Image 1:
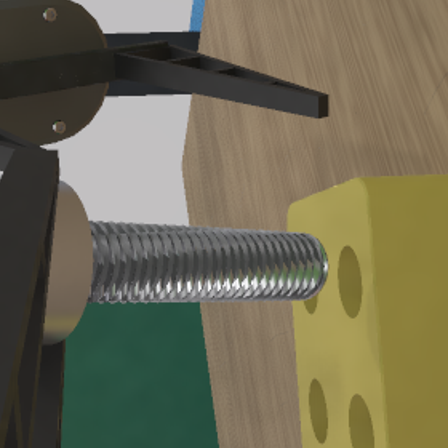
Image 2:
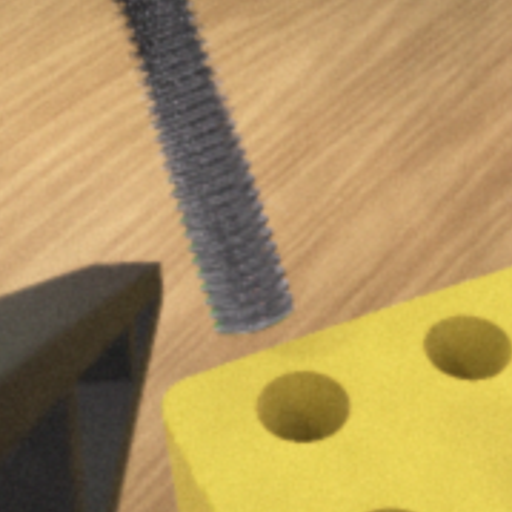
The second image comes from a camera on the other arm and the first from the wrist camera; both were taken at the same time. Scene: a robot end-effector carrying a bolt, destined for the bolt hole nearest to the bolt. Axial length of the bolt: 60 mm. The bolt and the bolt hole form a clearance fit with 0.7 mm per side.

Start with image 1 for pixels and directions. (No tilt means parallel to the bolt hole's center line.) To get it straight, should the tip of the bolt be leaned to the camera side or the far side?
Lean it 32.1° to the camera side.
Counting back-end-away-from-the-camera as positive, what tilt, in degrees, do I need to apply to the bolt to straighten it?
32.1 degrees
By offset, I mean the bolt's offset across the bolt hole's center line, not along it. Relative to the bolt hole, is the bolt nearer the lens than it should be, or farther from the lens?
Nearer
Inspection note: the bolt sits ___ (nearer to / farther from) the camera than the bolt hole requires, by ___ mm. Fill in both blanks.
Nearer to, 8.3 mm
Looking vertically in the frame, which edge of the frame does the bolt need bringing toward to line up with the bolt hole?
The bottom edge
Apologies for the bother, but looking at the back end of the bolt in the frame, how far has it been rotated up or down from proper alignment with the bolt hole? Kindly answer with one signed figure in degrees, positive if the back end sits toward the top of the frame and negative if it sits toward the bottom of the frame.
+2.2°
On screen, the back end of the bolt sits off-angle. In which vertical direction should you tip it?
Down
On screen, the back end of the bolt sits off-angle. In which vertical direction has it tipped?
Up
